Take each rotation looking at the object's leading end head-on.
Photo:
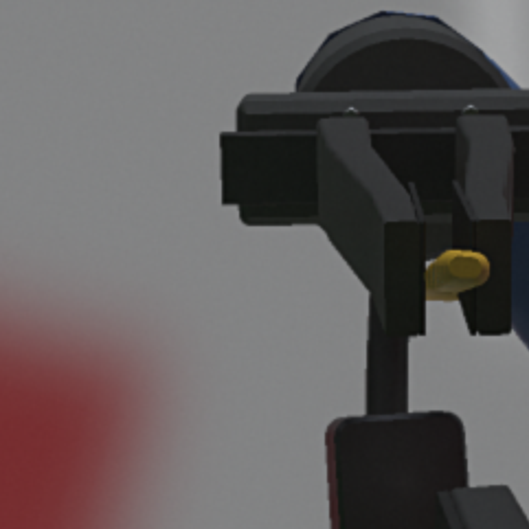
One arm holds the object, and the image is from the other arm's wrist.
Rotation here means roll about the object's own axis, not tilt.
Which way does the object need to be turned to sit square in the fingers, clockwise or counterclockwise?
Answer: Counterclockwise

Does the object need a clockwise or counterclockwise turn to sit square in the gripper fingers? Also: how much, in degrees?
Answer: Counterclockwise, 6°
